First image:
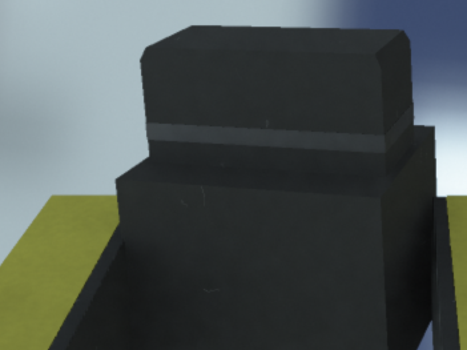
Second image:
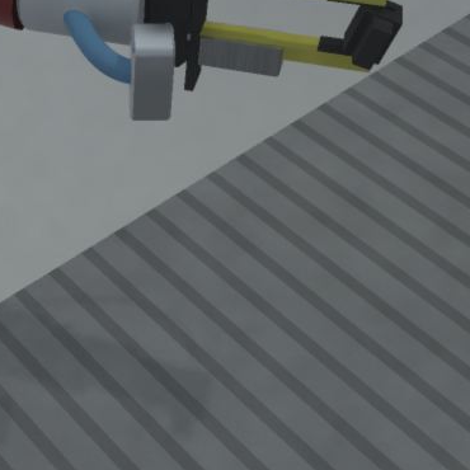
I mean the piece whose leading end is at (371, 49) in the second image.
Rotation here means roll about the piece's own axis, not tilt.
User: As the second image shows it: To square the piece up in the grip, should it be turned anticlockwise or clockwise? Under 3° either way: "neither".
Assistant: Anticlockwise
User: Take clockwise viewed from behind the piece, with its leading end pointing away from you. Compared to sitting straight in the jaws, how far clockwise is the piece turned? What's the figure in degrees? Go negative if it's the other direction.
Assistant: -16
